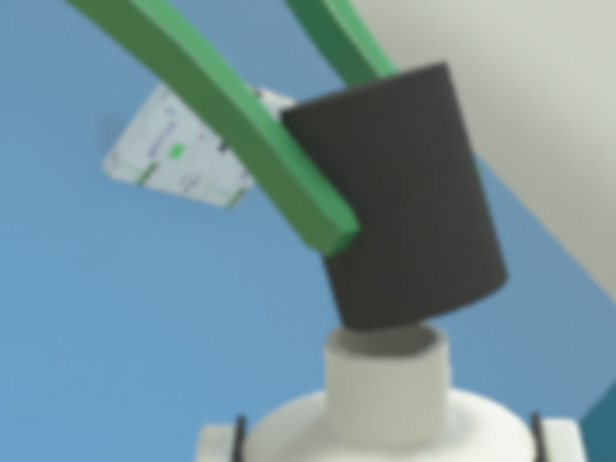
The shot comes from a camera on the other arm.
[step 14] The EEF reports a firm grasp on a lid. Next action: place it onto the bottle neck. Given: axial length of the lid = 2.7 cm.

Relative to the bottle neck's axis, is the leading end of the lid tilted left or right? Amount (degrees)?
15° right
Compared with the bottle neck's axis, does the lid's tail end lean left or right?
left
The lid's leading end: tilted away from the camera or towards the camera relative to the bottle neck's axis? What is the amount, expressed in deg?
8° towards
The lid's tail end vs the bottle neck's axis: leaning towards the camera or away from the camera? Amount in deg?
8° away
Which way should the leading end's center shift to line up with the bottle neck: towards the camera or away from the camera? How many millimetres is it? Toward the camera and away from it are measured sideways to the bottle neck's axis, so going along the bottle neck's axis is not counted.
1.6 mm towards
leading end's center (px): x=425, y=301
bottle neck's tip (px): x=386, y=337
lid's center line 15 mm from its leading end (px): x=389, y=181
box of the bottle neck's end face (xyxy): [324, 316, 448, 361]
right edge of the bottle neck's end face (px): x=448, y=337
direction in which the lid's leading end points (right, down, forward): [0.28, 0.96, 0.07]
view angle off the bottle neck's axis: 69°
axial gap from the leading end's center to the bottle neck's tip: 3.9 mm
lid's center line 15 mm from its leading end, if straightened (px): x=423, y=179
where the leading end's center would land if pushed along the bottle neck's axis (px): x=425, y=332
